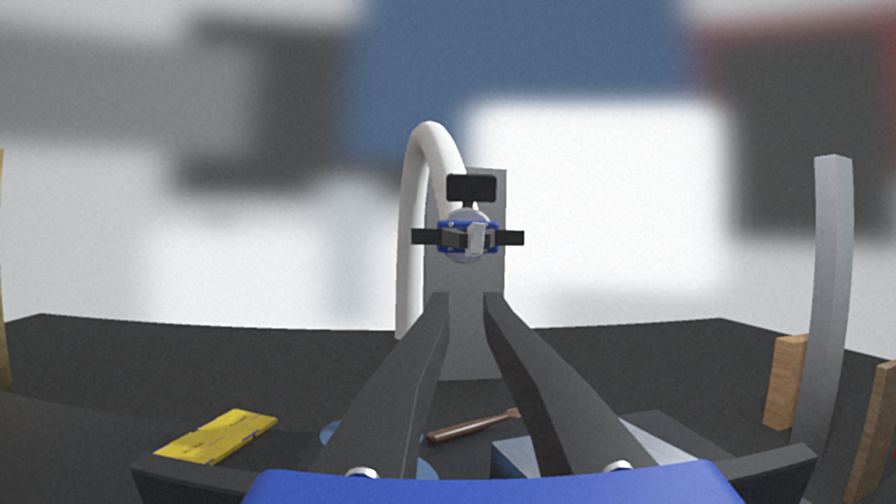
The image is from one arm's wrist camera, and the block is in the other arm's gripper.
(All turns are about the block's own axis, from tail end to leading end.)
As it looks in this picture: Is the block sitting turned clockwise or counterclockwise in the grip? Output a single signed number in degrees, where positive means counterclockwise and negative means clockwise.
-5
